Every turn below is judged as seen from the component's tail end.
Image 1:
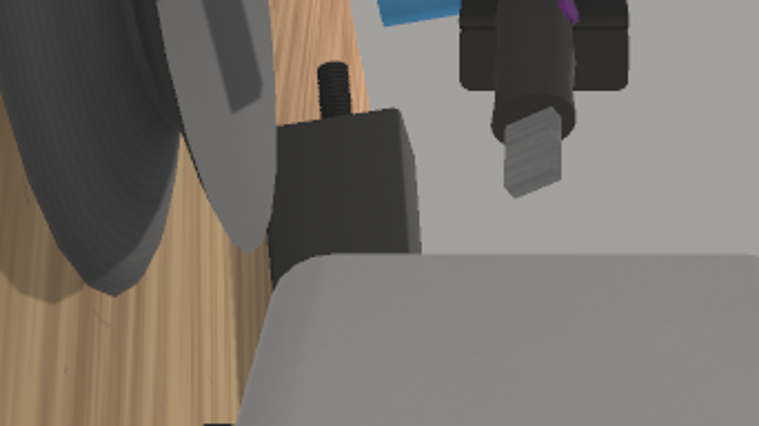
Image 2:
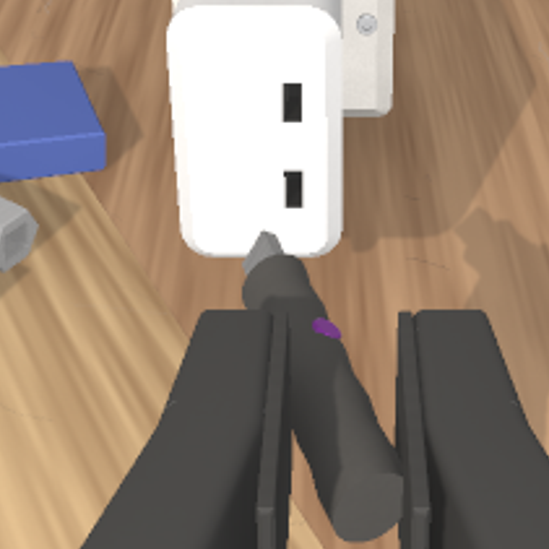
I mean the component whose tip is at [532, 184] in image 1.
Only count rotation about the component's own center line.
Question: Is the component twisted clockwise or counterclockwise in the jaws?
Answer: Clockwise
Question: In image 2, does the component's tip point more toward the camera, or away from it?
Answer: Away
